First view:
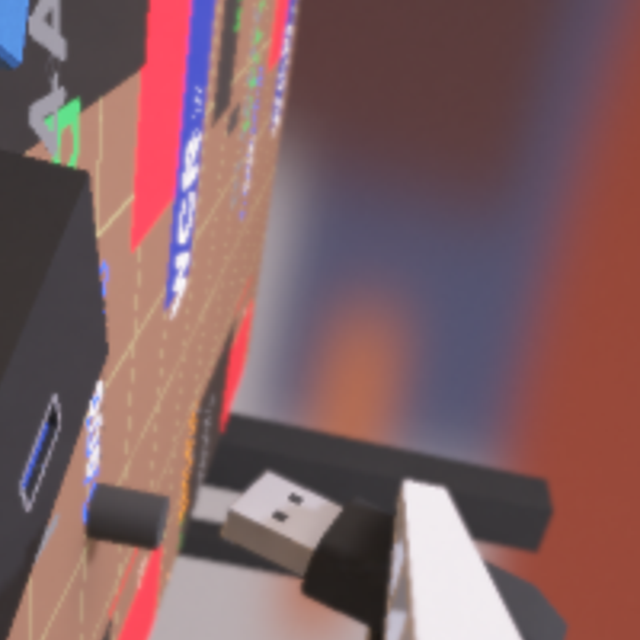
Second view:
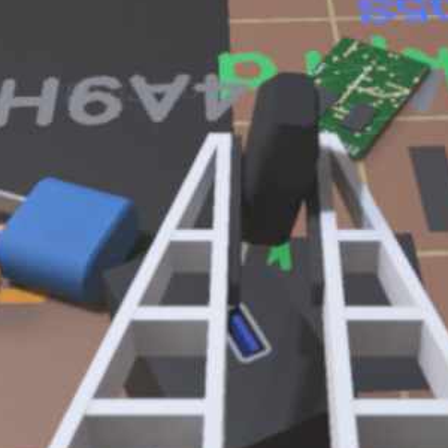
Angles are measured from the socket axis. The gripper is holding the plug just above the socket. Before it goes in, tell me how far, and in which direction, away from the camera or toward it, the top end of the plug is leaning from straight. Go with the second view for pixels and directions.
16 degrees, toward the camera
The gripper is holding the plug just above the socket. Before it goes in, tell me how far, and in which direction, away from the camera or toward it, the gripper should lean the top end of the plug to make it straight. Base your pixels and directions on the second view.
16 degrees, away from the camera
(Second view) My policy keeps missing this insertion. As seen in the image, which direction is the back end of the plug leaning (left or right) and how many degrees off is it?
Right, 7 degrees
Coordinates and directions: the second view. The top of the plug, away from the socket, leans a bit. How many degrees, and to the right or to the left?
7° to the right
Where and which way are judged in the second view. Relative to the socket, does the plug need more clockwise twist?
No.
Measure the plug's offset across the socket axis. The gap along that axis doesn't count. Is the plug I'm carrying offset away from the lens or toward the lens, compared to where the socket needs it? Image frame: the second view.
It's offset away from the lens.
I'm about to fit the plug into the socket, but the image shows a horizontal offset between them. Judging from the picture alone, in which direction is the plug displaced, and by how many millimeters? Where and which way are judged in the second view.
Right, 2.6 mm.
